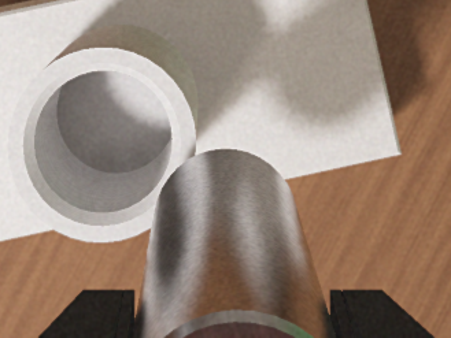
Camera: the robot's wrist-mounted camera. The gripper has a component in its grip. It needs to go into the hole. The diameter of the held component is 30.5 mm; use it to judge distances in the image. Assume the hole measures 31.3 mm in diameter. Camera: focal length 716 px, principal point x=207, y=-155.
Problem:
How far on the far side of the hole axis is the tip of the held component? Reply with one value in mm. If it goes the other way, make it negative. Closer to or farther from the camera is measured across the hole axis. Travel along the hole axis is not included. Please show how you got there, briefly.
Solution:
Tip at x=225, y=223, hole at x=101, y=143
Gap along the axis ≈ 8.7 mm
Pushed straight in, it lands at x=224, y=206
Its miss has a component of 40.6 px to the far side
Scale that way ≈ 4.66 px/mm
Offset = 40.6 / 4.66 = 8.7 mm
Final answer: 8.7
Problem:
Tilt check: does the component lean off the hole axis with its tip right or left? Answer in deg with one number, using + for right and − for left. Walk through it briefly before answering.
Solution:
Tip at x=225, y=223
30 mm back along its center line: x=230, y=301
If it were straight, that would be at x=230, y=301
The difference has a component of 0.0 px right
At about 5.98 px/mm, that's 0.0 / 5.98 = 0.0 mm
Its back end leans asin(0.0 / 30) = 0° that way
Final answer: 0
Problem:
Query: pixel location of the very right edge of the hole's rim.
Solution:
x=170, y=155
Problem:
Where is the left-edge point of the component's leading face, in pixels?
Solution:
x=154, y=211
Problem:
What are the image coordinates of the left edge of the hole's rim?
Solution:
x=33, y=131
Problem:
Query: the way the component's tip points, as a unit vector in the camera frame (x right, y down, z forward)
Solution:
[0.00, 0.09, 1.00]
